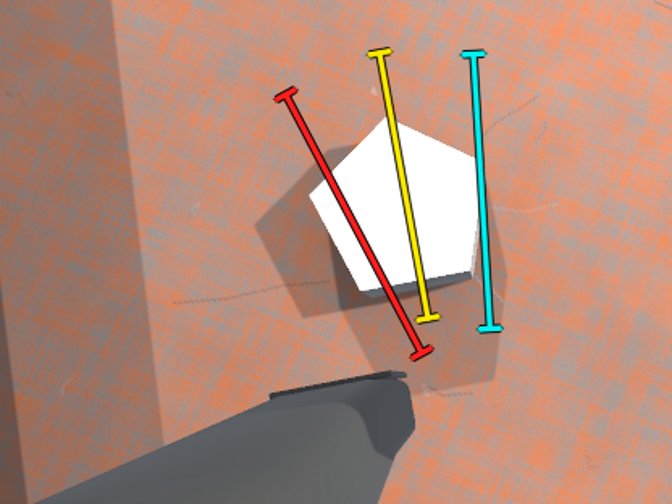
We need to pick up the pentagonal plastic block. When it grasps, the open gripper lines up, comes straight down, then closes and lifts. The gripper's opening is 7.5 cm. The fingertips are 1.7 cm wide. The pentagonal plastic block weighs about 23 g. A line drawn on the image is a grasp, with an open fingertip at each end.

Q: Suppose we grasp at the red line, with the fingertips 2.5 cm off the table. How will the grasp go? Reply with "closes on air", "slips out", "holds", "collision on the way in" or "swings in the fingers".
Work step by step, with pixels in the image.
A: Open fingertips: (285, 94) and (421, 353)
Way in: clear.
Between the pads: nothing. They close 0.7 cm short of it.
Answer: closes on air
